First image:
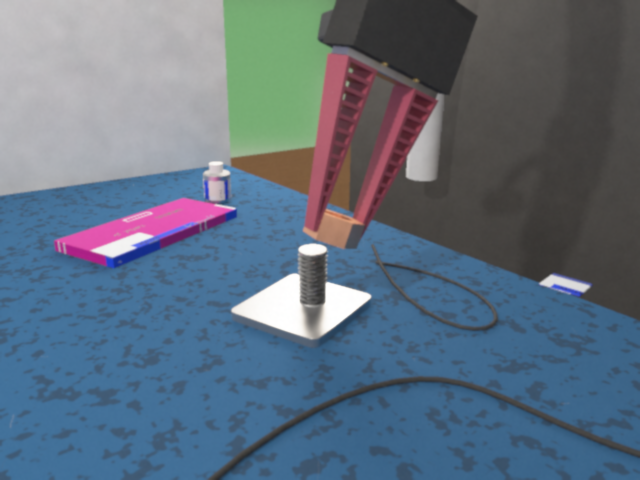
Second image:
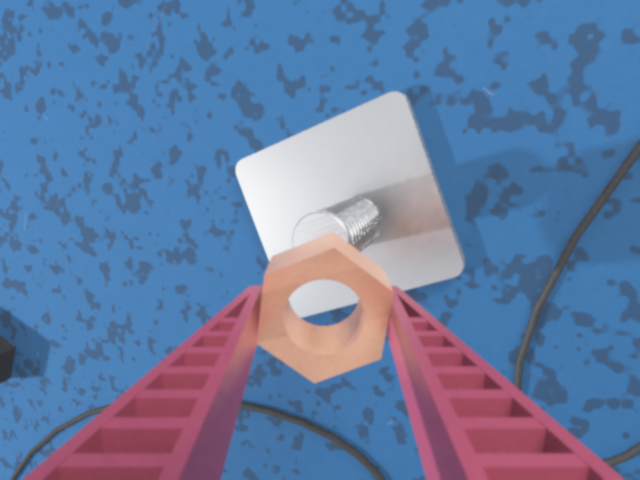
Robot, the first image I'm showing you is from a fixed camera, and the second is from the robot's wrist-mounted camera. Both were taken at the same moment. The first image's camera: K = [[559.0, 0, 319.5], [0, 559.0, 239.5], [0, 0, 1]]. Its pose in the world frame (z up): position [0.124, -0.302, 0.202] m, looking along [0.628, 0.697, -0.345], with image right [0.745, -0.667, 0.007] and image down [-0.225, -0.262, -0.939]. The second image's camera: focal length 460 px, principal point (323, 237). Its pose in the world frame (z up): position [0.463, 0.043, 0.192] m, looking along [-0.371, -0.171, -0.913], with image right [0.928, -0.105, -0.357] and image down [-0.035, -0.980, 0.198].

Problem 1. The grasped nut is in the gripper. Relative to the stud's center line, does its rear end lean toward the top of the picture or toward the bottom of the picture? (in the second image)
Down

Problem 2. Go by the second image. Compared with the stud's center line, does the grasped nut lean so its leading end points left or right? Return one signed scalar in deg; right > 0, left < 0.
-21

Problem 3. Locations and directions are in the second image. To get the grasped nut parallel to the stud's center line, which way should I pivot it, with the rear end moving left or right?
Left

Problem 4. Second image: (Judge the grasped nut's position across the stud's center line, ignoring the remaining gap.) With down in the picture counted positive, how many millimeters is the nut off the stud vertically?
15 mm

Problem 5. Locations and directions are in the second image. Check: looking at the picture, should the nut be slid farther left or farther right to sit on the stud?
Farther left

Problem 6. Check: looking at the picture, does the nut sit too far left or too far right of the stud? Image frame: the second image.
Too far right
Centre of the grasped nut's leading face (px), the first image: (329, 240)
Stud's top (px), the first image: (312, 249)
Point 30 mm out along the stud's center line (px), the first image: (312, 213)
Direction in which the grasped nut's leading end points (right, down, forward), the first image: [-0.32, 0.94, 0.15]
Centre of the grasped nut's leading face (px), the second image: (323, 293)
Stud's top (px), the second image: (320, 243)
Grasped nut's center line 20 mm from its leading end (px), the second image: (324, 317)
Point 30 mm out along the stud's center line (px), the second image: (284, 263)
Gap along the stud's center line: 11 mm
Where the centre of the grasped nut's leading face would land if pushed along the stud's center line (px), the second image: (334, 284)
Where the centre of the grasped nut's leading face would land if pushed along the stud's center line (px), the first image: (329, 253)
